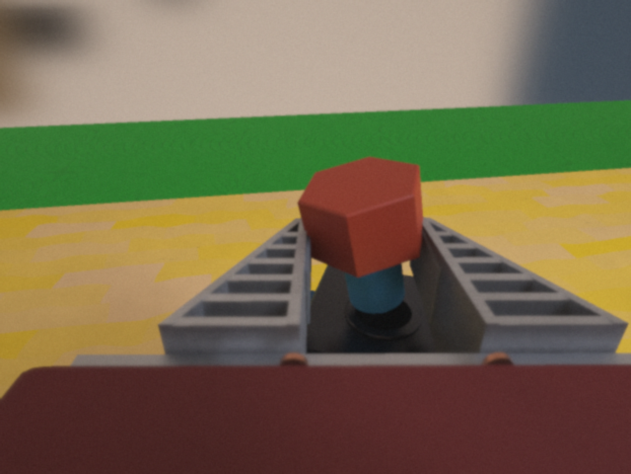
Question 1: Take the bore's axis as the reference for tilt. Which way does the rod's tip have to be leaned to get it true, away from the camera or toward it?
Toward
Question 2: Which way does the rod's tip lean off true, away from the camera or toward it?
Away
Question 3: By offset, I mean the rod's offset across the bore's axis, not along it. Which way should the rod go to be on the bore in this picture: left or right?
right
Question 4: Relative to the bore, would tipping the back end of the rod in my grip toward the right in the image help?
Yes
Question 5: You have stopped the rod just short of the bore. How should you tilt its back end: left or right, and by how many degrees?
Right, 10°
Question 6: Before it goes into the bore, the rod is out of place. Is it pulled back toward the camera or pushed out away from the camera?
Pushed out
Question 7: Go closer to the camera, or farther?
Closer.
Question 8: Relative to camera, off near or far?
Far
